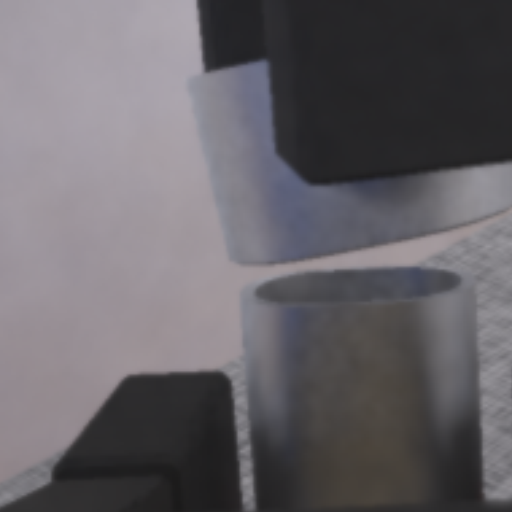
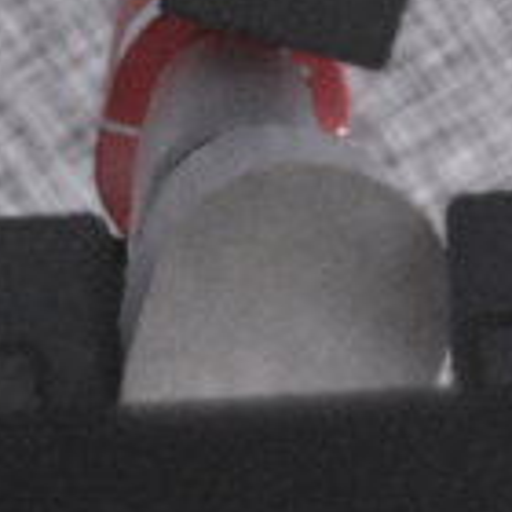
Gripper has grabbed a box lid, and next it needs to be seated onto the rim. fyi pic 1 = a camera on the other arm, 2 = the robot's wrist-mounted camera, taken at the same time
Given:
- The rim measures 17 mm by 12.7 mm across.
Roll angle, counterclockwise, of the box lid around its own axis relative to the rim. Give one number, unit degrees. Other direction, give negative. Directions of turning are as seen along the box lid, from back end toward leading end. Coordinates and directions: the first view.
-2
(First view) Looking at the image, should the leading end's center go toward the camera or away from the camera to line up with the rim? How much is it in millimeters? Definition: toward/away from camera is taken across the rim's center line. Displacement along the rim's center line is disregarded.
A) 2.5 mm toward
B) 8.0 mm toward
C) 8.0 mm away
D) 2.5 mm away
A
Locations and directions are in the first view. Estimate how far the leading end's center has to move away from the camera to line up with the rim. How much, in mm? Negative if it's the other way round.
-2.5
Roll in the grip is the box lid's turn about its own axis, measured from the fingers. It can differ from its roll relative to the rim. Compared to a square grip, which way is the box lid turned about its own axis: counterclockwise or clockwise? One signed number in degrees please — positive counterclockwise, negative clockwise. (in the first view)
-20
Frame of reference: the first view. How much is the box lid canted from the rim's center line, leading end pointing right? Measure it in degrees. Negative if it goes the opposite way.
9
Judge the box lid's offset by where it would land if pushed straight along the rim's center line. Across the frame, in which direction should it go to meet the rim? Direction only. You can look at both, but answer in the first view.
left
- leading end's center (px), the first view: (379, 226)
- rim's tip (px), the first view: (358, 284)
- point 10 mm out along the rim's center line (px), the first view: (351, 147)
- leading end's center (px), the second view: (267, 290)
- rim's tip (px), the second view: (232, 238)
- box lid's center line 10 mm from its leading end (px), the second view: (285, 334)
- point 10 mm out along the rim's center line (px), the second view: (238, 301)
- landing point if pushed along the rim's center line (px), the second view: (264, 267)
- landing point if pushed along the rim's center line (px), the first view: (381, 275)
